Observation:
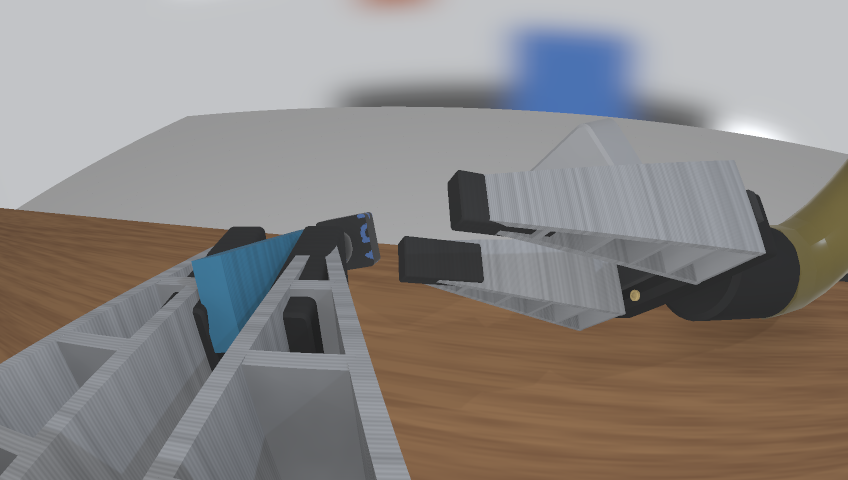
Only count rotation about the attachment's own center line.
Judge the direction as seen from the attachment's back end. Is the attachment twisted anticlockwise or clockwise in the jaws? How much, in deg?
Anticlockwise, 11 deg
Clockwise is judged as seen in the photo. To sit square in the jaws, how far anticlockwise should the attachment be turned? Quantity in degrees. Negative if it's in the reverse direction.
-11
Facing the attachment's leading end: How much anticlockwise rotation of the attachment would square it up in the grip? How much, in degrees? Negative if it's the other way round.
11
